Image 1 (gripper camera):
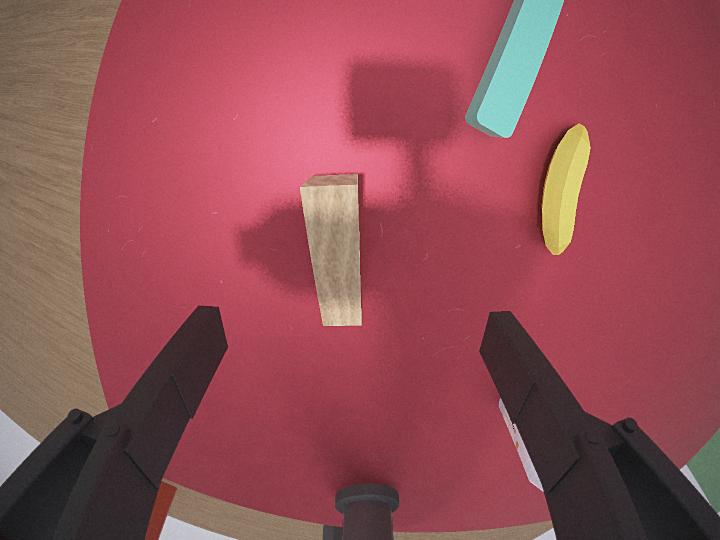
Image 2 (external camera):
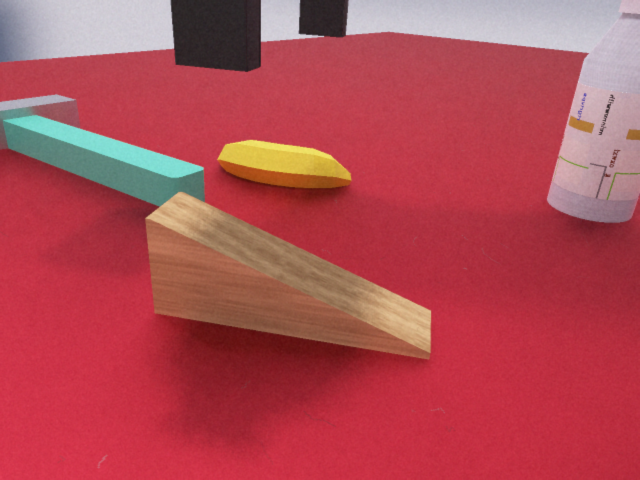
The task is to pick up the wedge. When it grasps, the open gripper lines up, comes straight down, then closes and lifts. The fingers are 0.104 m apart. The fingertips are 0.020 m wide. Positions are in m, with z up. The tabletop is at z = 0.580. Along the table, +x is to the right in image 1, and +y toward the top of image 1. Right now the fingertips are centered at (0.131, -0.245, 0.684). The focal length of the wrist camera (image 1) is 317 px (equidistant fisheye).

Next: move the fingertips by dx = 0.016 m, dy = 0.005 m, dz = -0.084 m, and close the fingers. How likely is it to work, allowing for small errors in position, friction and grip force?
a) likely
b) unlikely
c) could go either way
a

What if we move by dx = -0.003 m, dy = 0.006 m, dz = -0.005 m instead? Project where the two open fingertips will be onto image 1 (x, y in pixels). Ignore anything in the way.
(217, 308) and (475, 313)

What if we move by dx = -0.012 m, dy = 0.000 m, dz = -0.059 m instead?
(241, 267) and (427, 270)

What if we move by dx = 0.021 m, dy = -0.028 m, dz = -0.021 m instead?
(290, 350) and (496, 349)

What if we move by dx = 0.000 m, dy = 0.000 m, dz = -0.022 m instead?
(240, 300) and (468, 304)

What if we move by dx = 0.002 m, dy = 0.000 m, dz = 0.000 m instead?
(227, 327) and (487, 332)

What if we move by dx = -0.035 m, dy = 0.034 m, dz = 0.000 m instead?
(133, 249) and (404, 251)

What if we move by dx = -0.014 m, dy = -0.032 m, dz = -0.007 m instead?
(217, 372) and (437, 380)

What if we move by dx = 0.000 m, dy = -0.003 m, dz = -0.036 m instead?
(250, 291) and (459, 295)
